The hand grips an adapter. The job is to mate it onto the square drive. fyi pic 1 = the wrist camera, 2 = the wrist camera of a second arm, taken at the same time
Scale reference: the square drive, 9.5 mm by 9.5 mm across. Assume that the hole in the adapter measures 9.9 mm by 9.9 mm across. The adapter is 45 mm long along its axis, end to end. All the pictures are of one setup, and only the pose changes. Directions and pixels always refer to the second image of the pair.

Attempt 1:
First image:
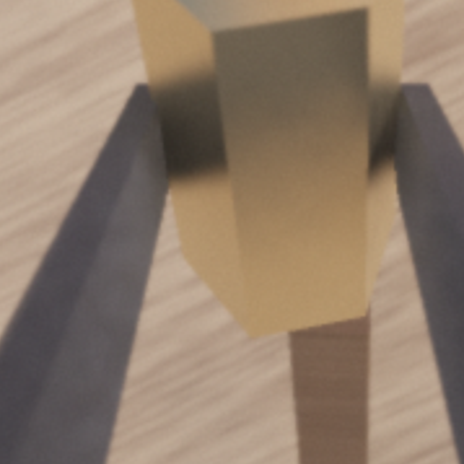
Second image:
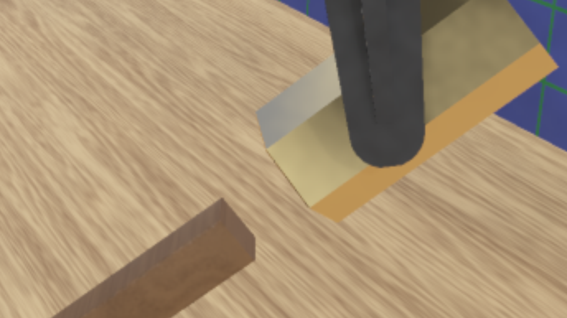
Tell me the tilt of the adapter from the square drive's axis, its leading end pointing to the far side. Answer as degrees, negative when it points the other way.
0
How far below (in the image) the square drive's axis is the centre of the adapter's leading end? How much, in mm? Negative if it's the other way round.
-2.8
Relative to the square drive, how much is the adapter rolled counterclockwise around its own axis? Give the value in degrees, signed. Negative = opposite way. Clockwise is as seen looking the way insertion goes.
+15
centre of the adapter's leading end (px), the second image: (295, 168)
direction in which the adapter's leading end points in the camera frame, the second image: [-0.78, 0.59, 0.21]

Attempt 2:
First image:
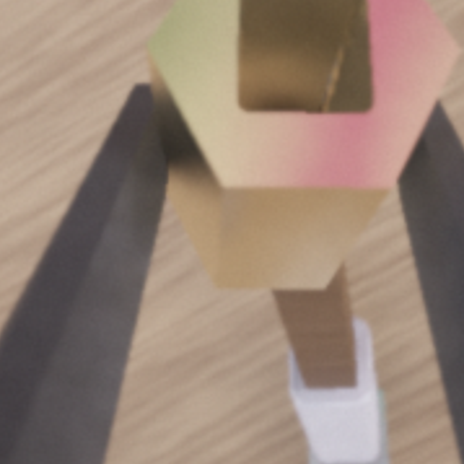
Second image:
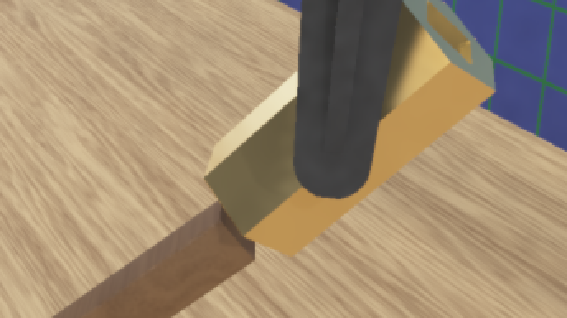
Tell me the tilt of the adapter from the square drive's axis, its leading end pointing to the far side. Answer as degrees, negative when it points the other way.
+12
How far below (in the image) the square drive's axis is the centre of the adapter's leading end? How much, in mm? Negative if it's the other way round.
-2.5
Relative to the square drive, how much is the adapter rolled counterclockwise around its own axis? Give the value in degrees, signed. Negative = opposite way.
0
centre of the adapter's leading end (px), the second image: (251, 200)
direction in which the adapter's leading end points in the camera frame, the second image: [-0.67, 0.63, 0.39]

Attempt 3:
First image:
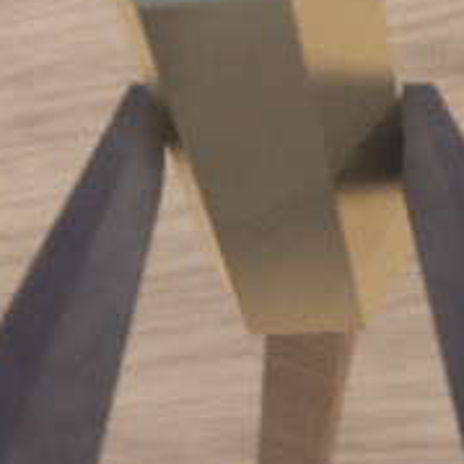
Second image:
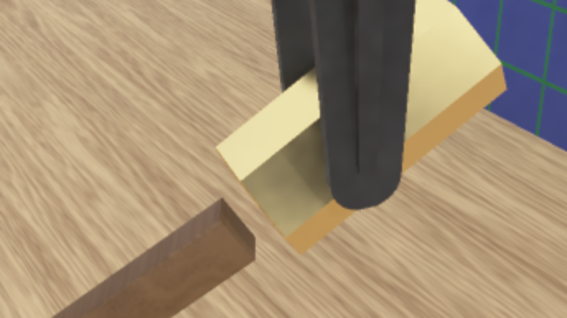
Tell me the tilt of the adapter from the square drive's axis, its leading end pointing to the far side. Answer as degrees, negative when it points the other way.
-13
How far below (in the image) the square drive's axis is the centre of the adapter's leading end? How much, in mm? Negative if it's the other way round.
-1.7
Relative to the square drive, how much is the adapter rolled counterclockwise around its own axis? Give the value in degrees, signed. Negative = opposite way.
+19
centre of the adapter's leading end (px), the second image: (257, 202)
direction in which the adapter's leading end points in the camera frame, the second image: [-0.78, 0.63, -0.02]

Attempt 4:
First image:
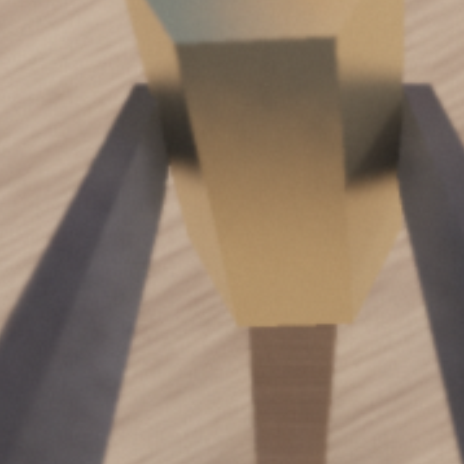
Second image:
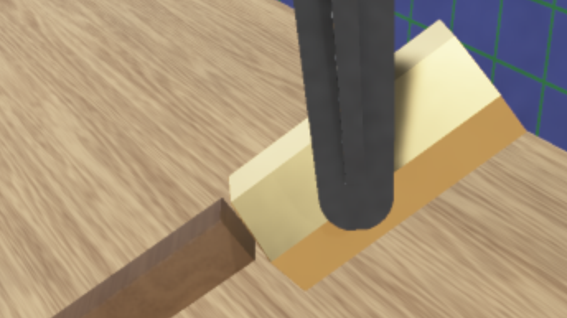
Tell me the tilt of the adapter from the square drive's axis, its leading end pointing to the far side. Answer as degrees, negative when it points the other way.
-4
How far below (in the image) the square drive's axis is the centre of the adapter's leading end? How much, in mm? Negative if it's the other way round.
+3.3
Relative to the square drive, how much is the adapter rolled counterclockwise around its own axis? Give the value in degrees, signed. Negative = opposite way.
0
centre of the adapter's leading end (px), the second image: (265, 233)
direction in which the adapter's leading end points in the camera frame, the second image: [-0.79, 0.60, 0.13]

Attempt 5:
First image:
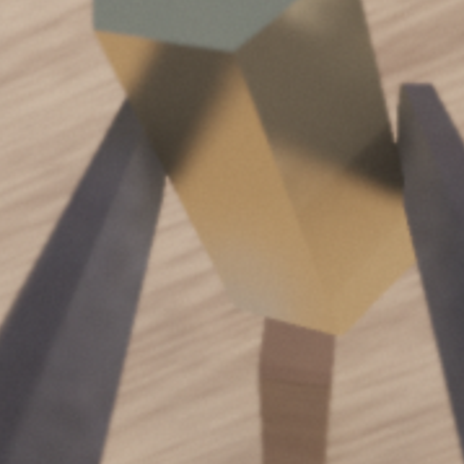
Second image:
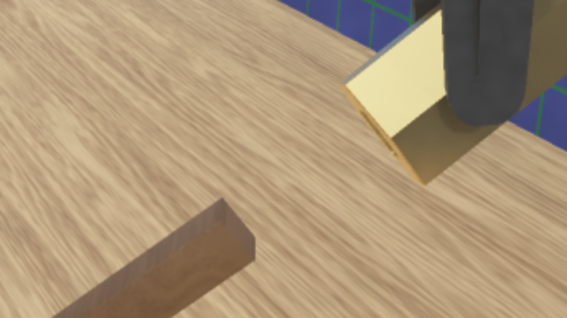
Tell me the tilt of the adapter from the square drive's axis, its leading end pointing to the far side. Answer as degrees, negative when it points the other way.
-12
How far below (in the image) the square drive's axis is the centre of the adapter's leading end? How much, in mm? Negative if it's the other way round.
+0.5
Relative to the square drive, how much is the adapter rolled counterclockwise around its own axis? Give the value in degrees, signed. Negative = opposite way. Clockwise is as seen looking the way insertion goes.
-13
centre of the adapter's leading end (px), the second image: (379, 134)
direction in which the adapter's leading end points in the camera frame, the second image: [-0.78, 0.62, 0.00]

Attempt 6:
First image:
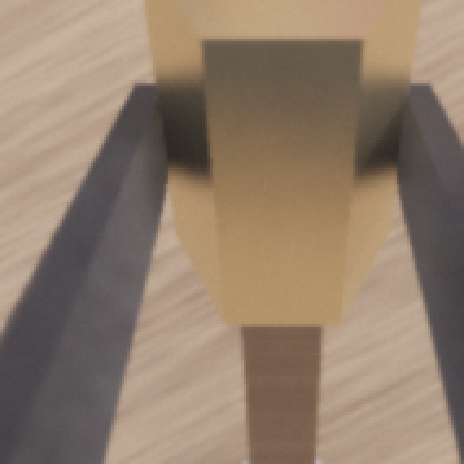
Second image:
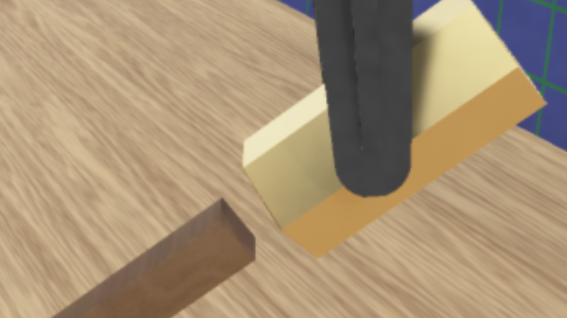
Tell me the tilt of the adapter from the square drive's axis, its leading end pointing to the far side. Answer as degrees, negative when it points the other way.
0
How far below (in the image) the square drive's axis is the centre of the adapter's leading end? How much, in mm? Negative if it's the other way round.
0.0
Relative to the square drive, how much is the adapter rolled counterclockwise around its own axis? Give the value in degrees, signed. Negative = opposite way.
0
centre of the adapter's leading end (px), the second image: (278, 200)
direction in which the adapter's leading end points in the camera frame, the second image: [-0.79, 0.58, 0.20]
